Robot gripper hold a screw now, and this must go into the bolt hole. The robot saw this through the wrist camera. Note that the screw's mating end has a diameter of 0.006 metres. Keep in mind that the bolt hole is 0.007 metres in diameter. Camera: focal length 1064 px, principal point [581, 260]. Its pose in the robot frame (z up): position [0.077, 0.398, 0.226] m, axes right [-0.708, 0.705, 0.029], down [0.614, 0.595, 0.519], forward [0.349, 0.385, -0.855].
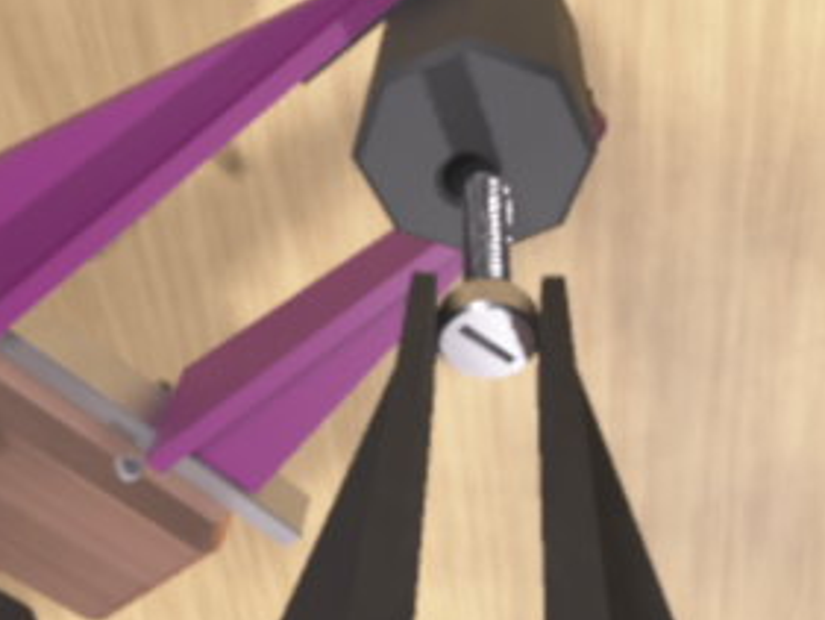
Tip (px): [485, 190]
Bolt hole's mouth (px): [468, 181]
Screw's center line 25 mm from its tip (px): [487, 319]
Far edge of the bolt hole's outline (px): [467, 204]
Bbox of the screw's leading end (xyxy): [463, 172, 507, 208]
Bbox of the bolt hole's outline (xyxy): [441, 157, 494, 204]
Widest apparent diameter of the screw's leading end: 45 px
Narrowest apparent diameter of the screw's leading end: 36 px
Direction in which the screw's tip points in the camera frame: [-0.08, -0.62, 0.78]
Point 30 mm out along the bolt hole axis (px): [461, 315]
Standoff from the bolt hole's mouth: 2.2 mm
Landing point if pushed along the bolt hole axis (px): [485, 182]
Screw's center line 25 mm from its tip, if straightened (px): [483, 301]
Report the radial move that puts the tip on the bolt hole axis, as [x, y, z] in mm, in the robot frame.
[1.4, -1.8, 0.1]
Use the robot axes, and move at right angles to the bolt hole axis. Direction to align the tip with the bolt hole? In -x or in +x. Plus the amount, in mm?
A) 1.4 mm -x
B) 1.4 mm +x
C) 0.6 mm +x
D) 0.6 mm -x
B
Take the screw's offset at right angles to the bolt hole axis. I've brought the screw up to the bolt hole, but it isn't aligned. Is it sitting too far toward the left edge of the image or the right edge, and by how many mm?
The right edge, 2.3 mm
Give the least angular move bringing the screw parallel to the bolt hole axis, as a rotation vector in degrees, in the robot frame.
[5, -3, 0]
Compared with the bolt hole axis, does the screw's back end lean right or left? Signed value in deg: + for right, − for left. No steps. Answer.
1
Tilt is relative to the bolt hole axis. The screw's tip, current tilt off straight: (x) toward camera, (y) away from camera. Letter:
x
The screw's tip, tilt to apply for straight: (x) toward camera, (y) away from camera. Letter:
y
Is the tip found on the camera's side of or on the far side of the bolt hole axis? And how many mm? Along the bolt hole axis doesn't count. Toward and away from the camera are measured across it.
Far side, 0.1 mm
